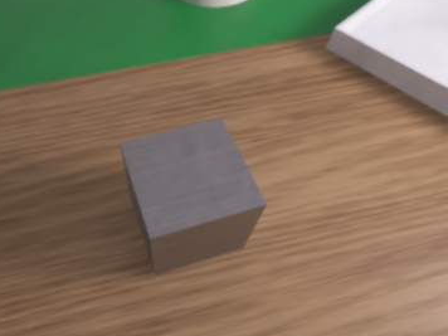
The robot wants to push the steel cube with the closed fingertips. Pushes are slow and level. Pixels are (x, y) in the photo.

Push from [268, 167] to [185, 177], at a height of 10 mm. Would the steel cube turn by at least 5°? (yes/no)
yes

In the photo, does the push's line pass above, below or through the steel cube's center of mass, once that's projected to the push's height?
Above it

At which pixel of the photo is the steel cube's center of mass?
[186, 199]

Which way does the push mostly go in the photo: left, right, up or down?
left
